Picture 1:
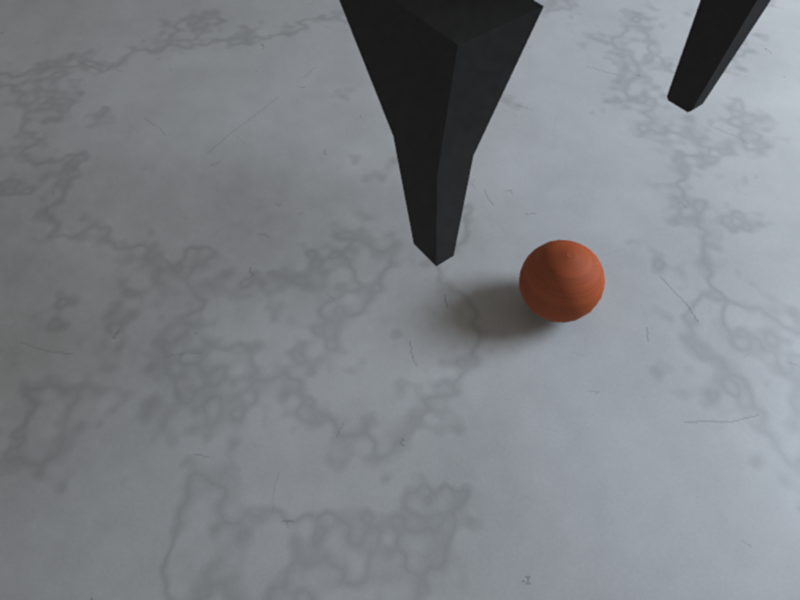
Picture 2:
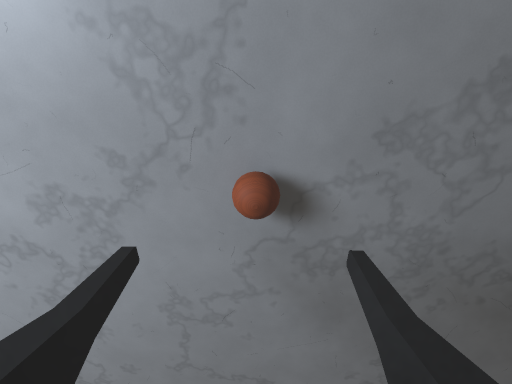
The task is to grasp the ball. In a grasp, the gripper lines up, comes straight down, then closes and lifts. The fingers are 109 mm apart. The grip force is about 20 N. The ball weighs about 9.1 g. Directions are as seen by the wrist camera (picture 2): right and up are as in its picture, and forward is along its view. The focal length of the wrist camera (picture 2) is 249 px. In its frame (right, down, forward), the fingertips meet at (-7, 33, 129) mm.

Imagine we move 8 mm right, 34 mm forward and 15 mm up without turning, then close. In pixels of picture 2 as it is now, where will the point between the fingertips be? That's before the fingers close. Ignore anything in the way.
(256, 218)

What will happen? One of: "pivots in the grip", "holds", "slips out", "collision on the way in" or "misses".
slips out

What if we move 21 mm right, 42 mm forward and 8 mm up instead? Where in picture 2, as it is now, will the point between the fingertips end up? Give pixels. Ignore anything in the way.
(275, 228)
